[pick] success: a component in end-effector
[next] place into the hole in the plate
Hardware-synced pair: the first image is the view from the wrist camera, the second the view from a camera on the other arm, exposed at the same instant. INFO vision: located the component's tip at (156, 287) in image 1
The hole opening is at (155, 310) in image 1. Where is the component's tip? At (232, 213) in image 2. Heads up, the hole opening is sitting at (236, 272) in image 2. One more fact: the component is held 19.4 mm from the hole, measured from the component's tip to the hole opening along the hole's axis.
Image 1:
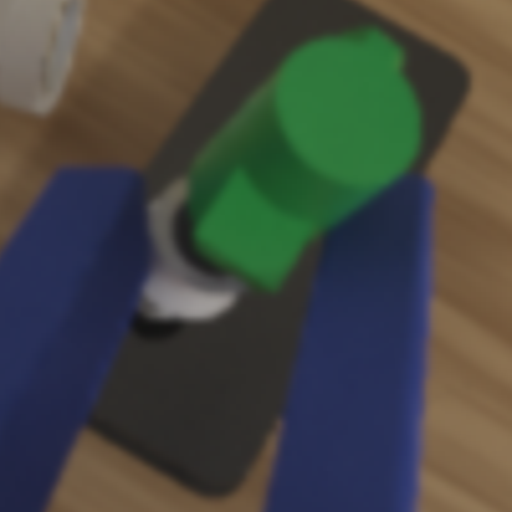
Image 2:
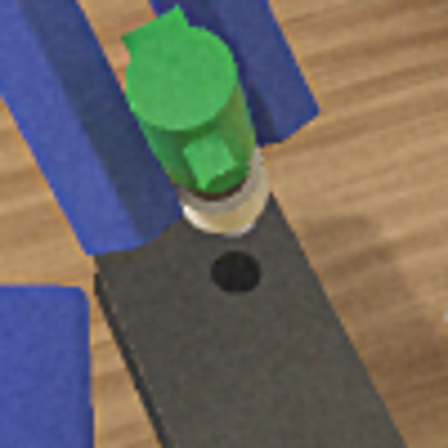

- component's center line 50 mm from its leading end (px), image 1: (298, 158)
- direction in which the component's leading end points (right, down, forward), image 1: [-0.51, 0.37, 0.78]
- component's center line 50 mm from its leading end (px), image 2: (192, 111)
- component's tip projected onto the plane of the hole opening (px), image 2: (225, 263)
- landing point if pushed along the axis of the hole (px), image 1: (153, 327)
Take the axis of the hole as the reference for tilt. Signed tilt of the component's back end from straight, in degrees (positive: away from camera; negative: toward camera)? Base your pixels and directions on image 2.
-14°
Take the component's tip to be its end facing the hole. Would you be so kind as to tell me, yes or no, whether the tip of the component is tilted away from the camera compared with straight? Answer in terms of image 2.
Yes
